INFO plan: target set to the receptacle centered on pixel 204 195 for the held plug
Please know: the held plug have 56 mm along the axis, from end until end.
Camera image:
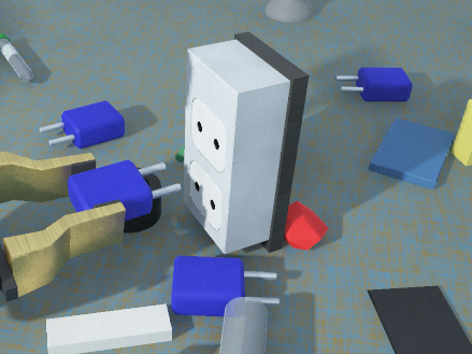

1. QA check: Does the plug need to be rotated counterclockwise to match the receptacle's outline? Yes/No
Yes

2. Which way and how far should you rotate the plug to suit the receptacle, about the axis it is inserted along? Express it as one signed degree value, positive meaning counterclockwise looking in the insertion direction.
+7°

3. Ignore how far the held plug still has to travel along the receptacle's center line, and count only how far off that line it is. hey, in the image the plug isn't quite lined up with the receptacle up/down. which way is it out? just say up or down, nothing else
up

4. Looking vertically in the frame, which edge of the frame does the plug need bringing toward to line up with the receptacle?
The bottom edge
